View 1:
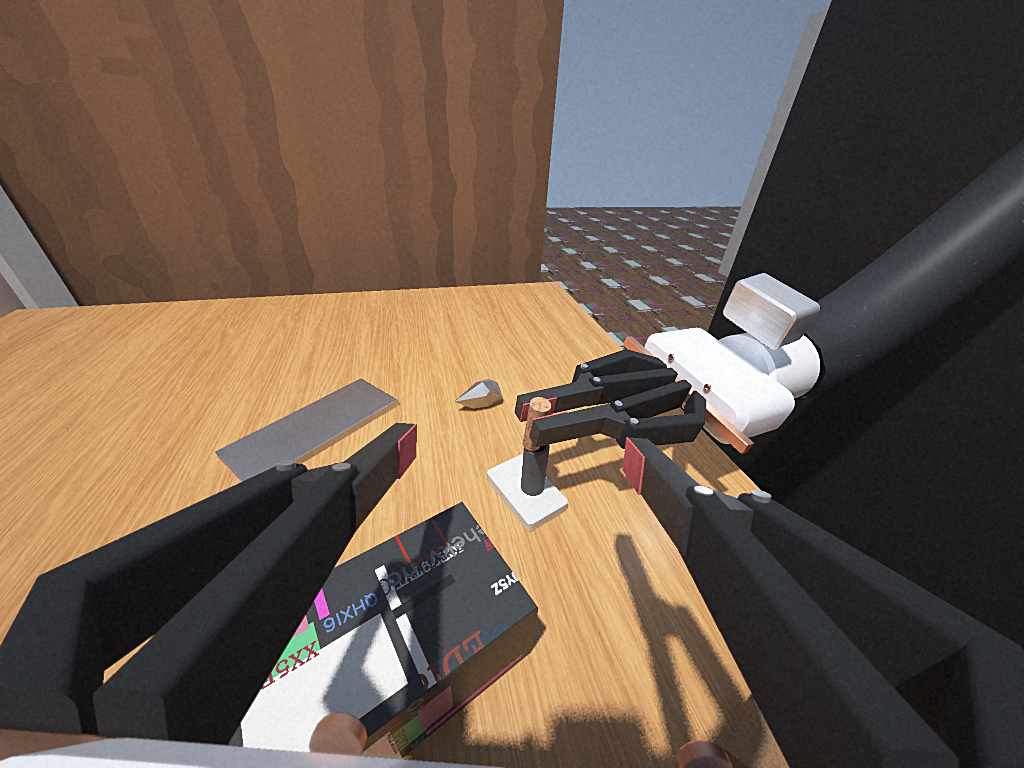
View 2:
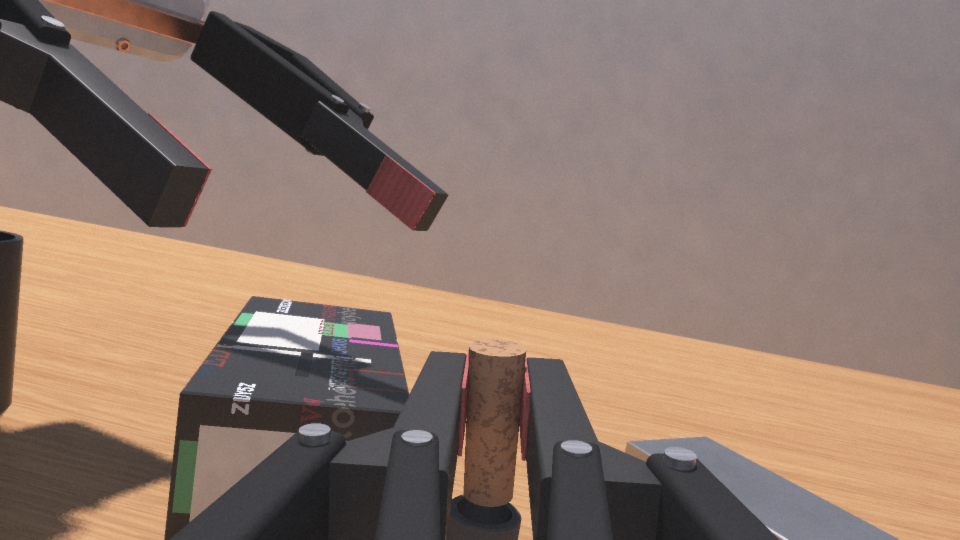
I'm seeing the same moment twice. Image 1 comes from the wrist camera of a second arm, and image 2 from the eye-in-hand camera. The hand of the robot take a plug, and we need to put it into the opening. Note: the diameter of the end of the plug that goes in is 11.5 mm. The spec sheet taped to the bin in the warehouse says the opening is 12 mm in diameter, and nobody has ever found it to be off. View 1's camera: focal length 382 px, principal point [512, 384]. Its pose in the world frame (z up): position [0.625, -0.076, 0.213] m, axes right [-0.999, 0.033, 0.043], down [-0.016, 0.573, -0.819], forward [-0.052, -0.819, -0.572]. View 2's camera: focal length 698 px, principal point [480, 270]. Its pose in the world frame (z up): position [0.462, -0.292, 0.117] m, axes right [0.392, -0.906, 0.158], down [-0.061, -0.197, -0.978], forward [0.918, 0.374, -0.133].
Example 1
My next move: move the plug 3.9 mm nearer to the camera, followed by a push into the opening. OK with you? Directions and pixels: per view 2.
No. Swing the plug's top 5.6° to the right and 3.1° further from the camera, pivoting on its bottom. Then make that move, and guide it straight in.
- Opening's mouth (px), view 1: [536, 445]
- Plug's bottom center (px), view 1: [531, 444]
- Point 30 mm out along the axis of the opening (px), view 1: [541, 407]
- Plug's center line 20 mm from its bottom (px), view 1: [536, 421]
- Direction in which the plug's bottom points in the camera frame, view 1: [-0.13, 0.77, 0.63]
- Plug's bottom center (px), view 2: [488, 494]
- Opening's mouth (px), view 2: [484, 510]
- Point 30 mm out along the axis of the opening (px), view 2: [507, 375]
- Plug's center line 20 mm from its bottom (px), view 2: [493, 407]
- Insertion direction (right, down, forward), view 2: [-0.16, 0.98, 0.13]
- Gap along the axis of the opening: 1.9 mm
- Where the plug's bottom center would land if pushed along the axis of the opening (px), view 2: [486, 502]
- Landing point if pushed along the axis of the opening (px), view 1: [531, 446]
